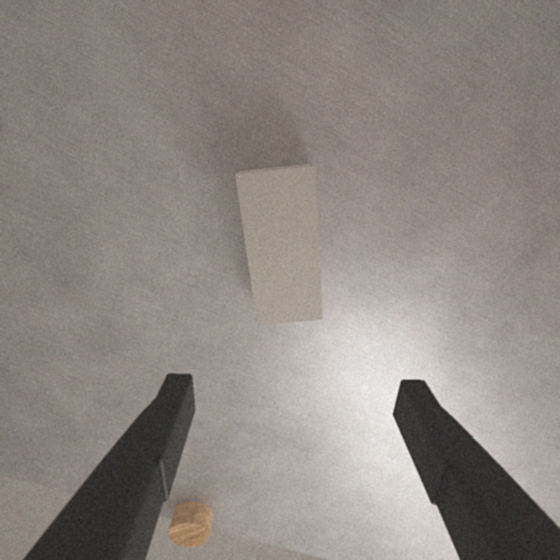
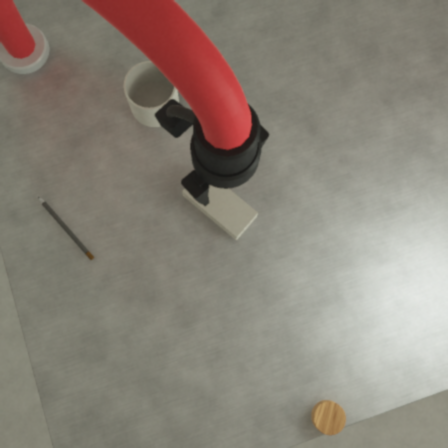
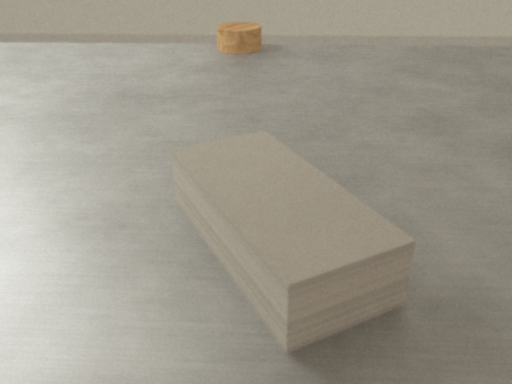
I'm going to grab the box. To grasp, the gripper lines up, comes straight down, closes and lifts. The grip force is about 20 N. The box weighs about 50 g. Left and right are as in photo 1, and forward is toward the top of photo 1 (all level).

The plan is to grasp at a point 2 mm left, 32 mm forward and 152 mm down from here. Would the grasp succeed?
Yes
